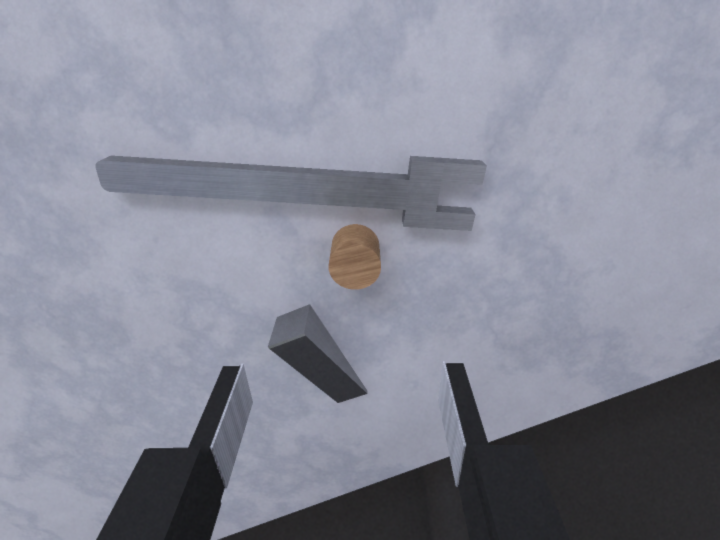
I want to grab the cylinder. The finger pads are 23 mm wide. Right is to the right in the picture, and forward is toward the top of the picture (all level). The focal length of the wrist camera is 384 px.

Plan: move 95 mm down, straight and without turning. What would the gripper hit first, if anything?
Nothing
